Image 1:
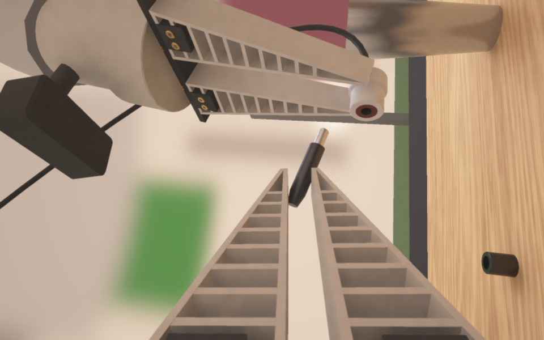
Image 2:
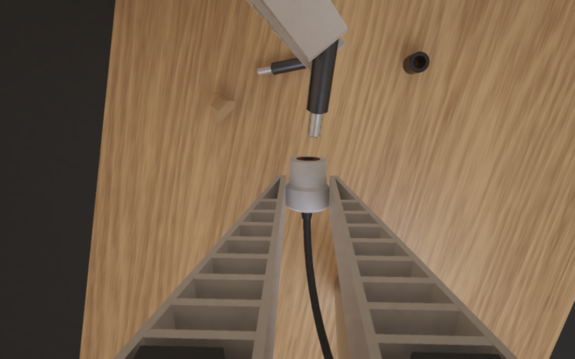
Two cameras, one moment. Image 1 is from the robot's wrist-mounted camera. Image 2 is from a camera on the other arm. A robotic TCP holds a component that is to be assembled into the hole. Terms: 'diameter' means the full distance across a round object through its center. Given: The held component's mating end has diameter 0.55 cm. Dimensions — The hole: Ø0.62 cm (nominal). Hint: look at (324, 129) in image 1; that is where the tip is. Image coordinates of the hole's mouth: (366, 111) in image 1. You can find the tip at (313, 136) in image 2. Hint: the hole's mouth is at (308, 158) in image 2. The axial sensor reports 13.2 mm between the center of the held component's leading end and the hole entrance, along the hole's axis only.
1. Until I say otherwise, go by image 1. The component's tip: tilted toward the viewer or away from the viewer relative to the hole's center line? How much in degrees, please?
toward, 5°
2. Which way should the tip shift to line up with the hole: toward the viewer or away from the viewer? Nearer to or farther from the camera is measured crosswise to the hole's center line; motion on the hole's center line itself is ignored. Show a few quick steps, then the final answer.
Image 1: tip at (324, 129), hole at (366, 111)
Image 2: tip at (313, 136), hole at (308, 158)
Let g be the gap along the axis, d the offset away from image 1's camera, and s the offset to the right in image 1
s ≈ -21.3 mm
In image 1 it looks 10.1 mm out along the axis: 0.78 g + 0.62 d + 0.05 s = 10.1
In image 2 it looks 1.9 mm across the axis (right is positive): 1.0 d - 0.04 s = 1.9
Solving: g = 13.5 mm, d = 1.0 mm
=> toward
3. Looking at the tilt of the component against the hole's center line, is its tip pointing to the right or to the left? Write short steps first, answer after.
Tip at (324, 129)
30 mm back along its center line: (304, 177)
If it were straight, that would be at (318, 178)
The difference has a component of 15.0 px to the left
At about 1.97 px/mm, that's 15.0 / 1.97 = 7.6 mm
Its back end leans asin(7.6 / 30) = 15° that way, so its tip points to the right
=> right
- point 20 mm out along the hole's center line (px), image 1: (364, 142)
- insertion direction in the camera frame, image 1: [0.17, -0.87, 0.46]
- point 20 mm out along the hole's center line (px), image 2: (309, 116)
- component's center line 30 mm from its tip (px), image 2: (324, 59)
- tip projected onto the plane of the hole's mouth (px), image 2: (312, 167)
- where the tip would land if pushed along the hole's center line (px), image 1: (327, 110)
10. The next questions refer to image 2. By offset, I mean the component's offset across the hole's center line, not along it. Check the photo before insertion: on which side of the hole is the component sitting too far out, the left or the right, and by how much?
The right, 2.1 mm
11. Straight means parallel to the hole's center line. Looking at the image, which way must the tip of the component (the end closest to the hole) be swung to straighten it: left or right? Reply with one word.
right
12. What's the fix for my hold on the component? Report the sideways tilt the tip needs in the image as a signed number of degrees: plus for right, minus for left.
6°
